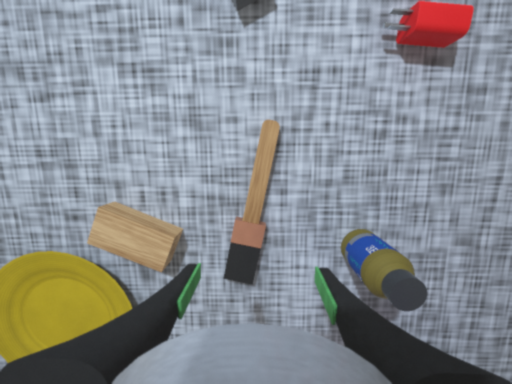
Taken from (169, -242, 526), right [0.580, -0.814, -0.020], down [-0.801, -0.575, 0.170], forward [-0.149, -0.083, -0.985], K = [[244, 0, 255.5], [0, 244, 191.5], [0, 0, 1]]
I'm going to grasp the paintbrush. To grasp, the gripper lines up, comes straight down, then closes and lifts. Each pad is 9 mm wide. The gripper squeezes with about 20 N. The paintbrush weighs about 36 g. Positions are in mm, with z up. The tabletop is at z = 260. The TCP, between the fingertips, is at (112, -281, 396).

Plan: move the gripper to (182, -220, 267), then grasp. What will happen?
It's held firmly, and lifts cleanly.

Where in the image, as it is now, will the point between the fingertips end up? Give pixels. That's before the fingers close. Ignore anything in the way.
(251, 127)

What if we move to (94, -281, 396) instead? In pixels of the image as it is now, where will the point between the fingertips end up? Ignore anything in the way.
(240, 294)

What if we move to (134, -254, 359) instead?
(245, 200)

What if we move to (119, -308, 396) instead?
(303, 287)

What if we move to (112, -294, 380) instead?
(274, 271)
